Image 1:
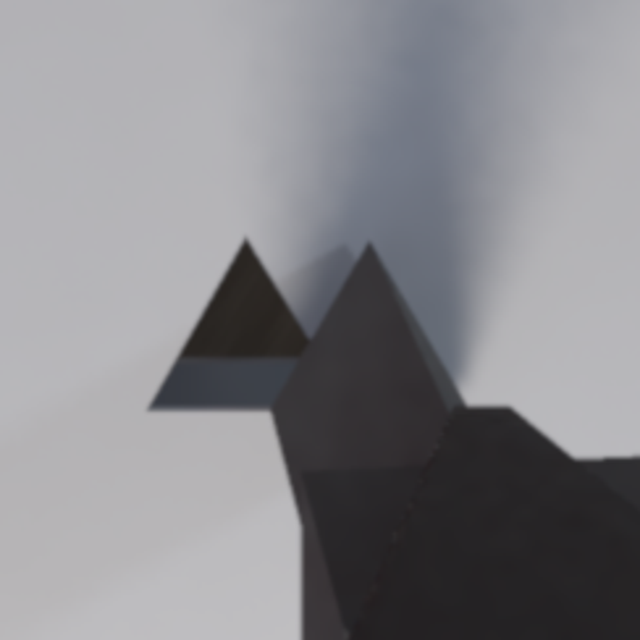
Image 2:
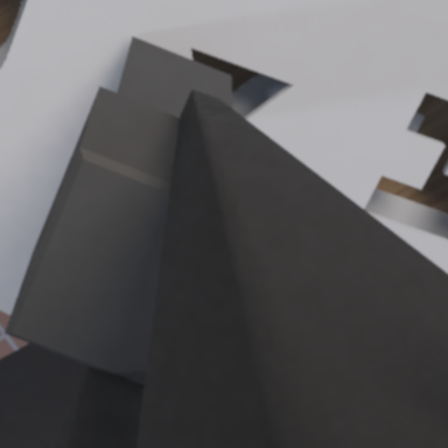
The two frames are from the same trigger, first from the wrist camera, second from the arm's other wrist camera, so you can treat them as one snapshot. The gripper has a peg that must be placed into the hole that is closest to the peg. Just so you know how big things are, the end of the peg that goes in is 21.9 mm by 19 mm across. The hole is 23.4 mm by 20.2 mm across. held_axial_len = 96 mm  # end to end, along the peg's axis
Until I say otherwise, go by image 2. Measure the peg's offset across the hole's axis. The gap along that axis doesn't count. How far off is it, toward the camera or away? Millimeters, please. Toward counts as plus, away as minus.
+7.0 mm

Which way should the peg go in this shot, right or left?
It should go right.

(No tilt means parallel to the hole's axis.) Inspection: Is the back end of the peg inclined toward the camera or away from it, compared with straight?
The back end is inclined 5.1° toward the camera.

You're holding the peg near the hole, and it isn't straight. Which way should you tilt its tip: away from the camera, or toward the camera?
toward

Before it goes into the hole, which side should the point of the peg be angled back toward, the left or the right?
It should be angled back toward the left.

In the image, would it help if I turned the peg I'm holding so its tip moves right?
No

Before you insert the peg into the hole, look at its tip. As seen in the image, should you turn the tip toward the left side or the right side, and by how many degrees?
The left side, 4.9 degrees
